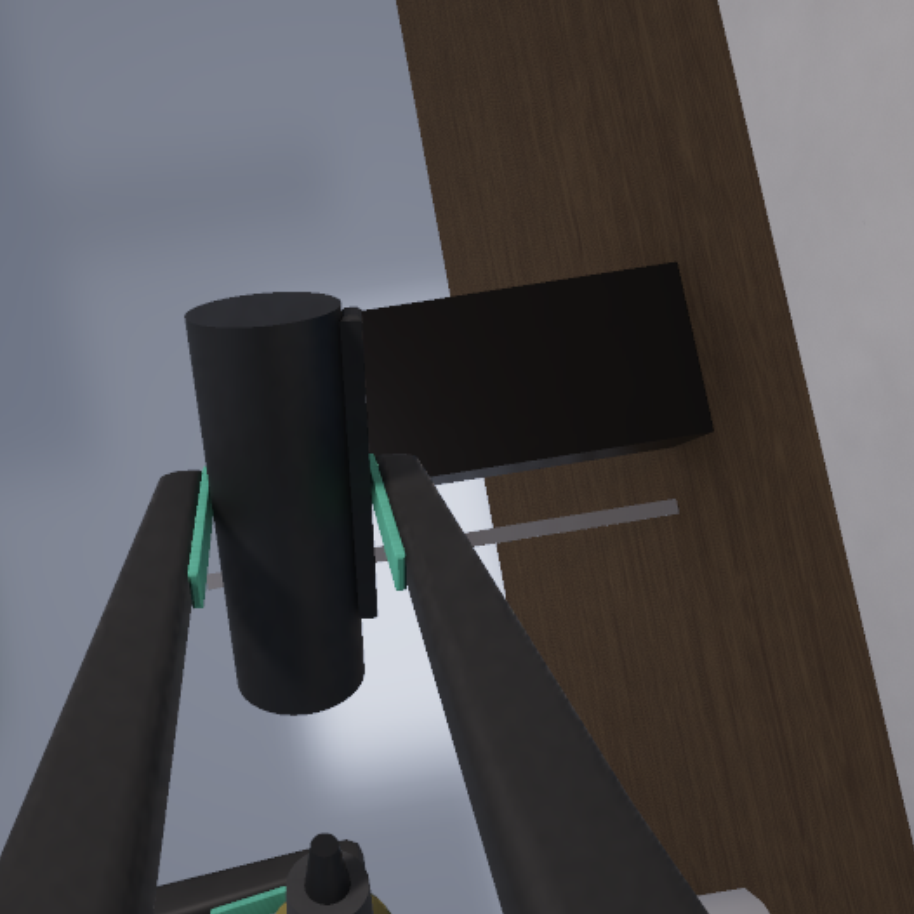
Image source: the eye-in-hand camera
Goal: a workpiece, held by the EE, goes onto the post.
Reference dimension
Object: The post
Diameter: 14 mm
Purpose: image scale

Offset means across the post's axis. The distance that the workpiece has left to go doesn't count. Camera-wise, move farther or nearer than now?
Nearer
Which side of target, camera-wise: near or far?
Far.
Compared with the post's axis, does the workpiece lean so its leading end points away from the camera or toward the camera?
toward
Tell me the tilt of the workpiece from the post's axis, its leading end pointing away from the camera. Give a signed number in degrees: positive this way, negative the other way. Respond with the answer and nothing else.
-2
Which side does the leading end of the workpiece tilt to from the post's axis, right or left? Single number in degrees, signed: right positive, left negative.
1
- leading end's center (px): [301, 674]
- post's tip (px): [324, 844]
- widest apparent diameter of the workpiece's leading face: 128 px
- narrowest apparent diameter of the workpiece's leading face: 79 px
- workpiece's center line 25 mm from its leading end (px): [285, 519]
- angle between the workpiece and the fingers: 92°
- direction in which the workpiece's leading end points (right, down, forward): [0.07, 0.91, 0.42]
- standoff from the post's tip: 23.3 mm
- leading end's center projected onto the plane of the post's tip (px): [311, 791]
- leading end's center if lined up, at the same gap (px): [314, 722]
